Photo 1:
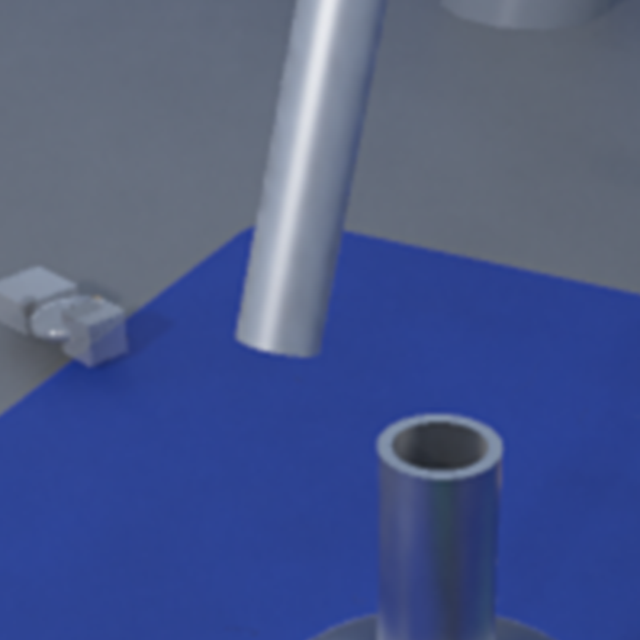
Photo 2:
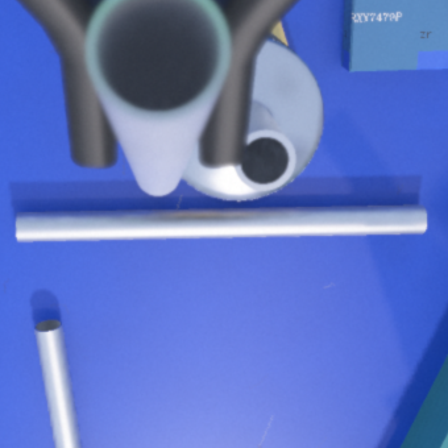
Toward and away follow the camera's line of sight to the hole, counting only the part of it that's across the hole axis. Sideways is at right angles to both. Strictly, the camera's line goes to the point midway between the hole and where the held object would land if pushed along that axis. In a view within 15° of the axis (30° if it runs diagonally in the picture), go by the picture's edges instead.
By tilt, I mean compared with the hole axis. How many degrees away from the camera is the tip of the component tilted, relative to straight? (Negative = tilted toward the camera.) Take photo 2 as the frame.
20°
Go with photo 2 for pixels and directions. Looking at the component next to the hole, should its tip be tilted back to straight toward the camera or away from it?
Its tip should be tilted back toward the camera.
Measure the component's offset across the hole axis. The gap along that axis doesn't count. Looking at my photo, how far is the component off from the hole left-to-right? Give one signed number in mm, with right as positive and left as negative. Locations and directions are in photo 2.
-23.3 mm
